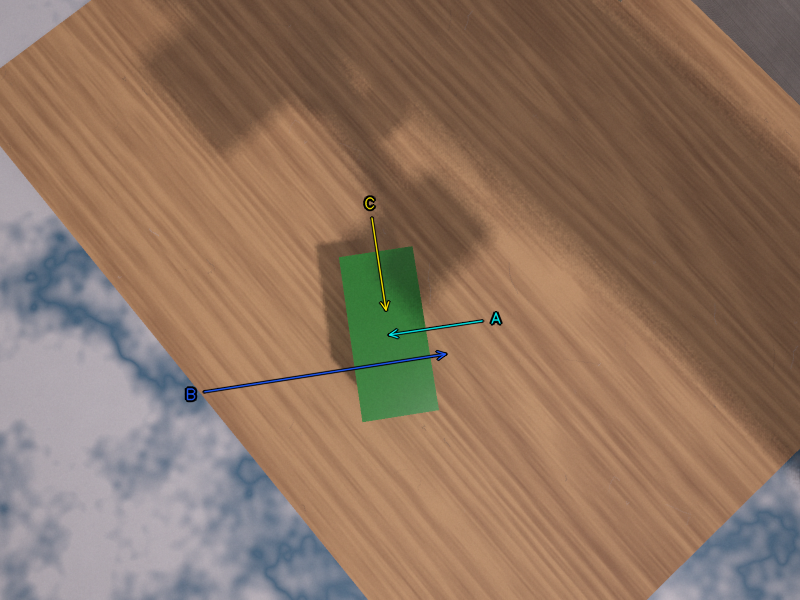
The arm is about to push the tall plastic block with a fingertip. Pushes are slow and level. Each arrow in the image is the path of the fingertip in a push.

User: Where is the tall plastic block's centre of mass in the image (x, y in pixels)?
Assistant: [390, 338]
